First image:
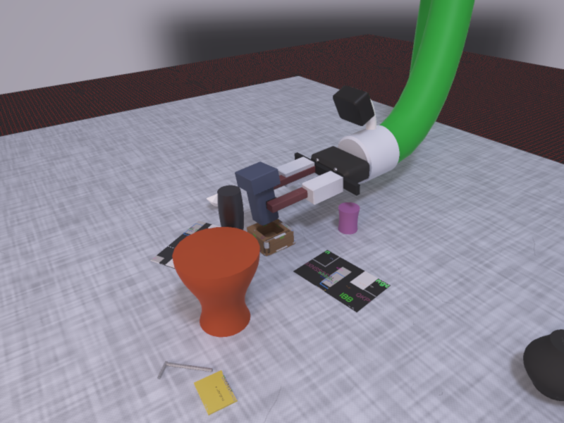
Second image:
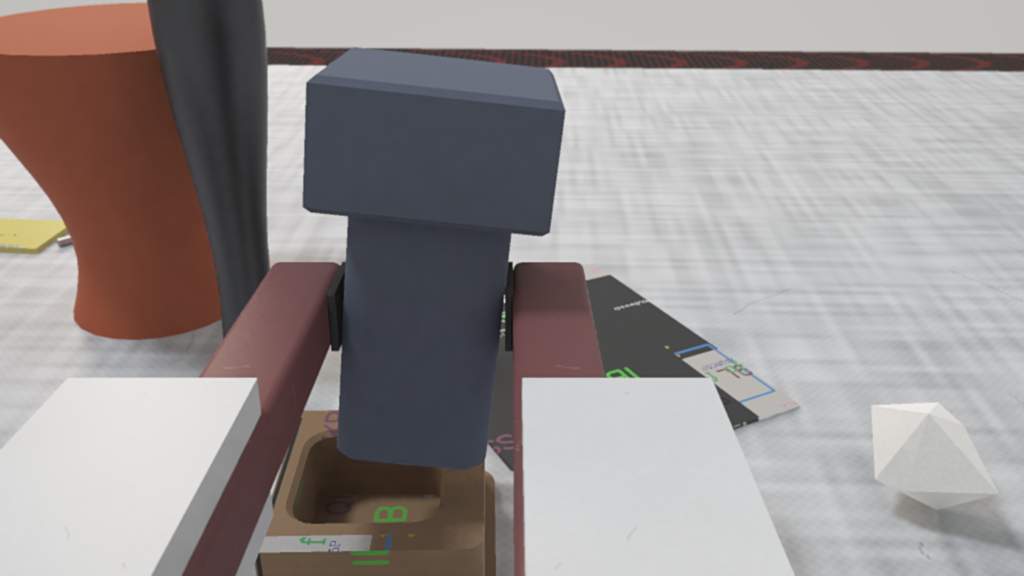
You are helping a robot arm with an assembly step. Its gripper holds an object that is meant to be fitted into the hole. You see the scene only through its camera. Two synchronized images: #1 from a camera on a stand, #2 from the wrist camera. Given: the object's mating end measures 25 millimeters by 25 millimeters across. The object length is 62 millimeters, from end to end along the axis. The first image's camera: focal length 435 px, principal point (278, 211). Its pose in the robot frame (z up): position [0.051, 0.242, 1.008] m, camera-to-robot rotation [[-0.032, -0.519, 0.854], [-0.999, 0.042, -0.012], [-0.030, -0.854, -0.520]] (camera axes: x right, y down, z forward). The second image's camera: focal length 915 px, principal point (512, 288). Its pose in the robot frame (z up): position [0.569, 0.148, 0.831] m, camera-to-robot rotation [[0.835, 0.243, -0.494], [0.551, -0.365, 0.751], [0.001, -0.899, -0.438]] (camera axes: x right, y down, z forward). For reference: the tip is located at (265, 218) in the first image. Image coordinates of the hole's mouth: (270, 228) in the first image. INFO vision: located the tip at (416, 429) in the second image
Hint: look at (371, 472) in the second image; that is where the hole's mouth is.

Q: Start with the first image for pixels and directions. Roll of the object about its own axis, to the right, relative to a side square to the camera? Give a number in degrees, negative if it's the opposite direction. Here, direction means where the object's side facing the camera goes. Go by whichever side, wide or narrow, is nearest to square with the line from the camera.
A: 28

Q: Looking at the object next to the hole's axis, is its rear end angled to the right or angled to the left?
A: left

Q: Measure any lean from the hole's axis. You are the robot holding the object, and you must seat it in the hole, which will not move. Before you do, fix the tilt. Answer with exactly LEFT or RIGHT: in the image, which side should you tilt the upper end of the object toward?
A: RIGHT

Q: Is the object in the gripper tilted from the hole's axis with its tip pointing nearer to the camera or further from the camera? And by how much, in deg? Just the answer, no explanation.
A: 3° nearer

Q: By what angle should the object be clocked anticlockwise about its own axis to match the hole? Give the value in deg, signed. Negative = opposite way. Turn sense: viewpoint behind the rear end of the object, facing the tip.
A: 1

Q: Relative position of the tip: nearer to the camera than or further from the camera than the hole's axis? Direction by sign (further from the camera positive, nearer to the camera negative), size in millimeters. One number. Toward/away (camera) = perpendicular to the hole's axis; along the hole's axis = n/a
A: 7.5

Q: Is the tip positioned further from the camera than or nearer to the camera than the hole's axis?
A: further
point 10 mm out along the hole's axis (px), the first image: (269, 221)
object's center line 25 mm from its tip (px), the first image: (262, 199)
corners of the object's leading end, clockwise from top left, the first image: (252, 219), (268, 211), (279, 217), (263, 226)
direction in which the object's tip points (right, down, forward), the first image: [0.16, 0.86, 0.48]
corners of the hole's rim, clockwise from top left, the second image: (312, 432), (444, 430), (438, 518), (286, 520)
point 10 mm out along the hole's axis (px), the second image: (367, 426)
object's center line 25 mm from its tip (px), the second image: (426, 298)
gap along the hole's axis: 9.7 mm
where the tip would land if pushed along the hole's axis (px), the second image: (418, 473)
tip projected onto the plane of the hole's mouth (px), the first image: (266, 225)

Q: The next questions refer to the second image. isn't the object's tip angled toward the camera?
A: yes

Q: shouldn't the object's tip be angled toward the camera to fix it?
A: no
